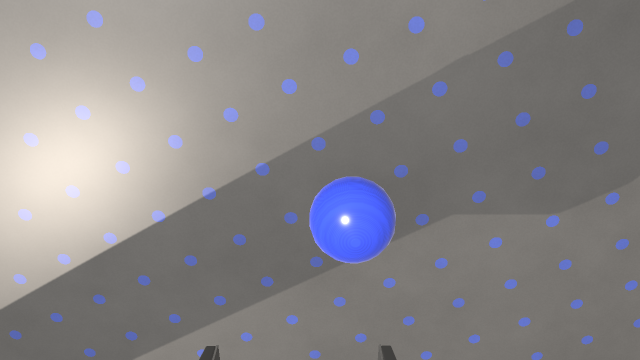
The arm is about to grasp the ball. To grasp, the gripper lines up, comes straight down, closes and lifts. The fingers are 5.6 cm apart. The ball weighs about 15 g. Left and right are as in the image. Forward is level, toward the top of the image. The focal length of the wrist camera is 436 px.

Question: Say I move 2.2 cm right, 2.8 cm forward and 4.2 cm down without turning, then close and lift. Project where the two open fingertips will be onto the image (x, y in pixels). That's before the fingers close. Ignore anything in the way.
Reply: [285, 221] and [421, 221]

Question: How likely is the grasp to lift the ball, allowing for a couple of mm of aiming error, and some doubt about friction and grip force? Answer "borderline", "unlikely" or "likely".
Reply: borderline
